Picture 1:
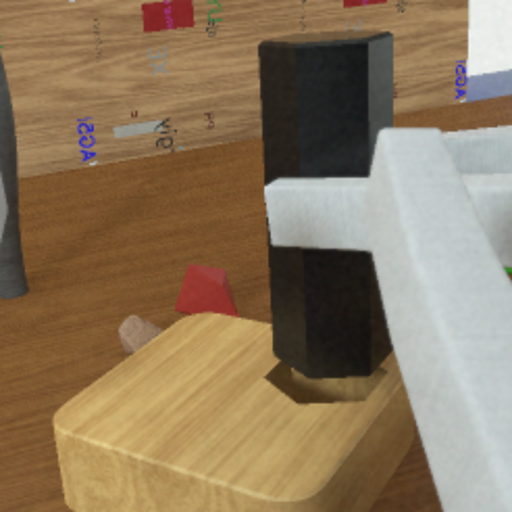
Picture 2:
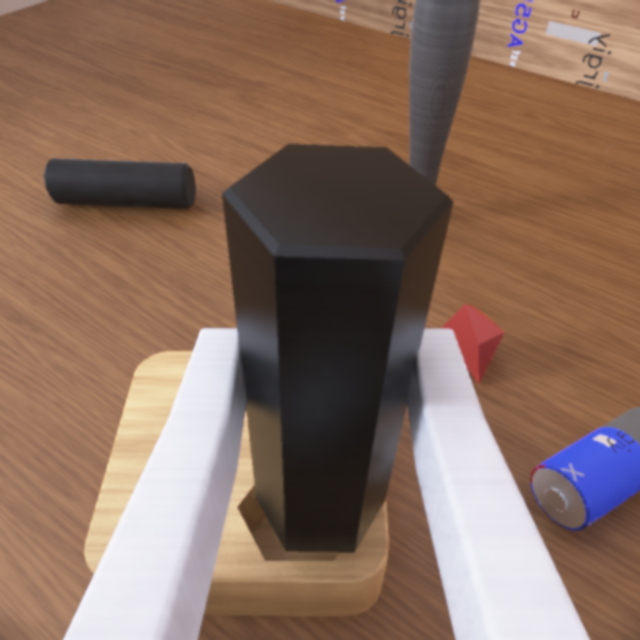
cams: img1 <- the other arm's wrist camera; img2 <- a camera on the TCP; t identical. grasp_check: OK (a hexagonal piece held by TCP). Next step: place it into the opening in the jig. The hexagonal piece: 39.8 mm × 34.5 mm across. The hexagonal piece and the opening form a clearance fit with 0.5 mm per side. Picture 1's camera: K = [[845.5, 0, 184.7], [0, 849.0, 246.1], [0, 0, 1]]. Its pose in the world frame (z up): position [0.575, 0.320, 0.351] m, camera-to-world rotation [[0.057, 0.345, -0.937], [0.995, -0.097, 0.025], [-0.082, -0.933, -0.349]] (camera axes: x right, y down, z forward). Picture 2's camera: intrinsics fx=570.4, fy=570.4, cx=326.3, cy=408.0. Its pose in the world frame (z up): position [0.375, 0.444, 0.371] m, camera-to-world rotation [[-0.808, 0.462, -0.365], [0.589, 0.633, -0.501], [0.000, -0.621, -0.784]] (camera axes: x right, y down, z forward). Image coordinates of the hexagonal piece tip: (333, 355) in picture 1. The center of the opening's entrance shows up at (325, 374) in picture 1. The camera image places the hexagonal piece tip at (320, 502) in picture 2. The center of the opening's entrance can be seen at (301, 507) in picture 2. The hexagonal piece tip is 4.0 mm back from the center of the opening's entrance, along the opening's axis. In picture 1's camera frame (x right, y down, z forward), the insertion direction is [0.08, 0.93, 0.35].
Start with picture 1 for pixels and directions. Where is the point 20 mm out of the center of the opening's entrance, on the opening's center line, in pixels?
(323, 319)
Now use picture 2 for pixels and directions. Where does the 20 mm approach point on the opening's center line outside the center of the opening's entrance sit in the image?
(299, 474)
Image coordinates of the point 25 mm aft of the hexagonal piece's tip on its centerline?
(323, 456)
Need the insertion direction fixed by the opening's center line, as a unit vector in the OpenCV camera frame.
[0.00, 0.62, 0.78]
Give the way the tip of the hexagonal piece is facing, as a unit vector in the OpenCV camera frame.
[-0.04, 0.63, 0.77]
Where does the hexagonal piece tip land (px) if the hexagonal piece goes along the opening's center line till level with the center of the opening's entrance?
(320, 508)
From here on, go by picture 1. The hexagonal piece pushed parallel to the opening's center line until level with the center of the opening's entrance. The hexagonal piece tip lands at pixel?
(333, 366)
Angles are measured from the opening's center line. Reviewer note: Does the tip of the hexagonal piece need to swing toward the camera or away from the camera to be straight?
The tip needs to swing 2° away from the camera.
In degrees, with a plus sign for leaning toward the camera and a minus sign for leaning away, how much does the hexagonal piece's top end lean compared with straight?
-2°
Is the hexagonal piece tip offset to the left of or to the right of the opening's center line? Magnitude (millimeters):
2.7 mm right
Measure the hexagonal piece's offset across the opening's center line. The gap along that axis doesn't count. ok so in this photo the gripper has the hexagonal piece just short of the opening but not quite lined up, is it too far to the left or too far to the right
too far to the right
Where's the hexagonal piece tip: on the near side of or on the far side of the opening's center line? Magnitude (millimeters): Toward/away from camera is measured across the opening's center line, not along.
5.4 mm to the far side
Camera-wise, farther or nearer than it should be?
Farther
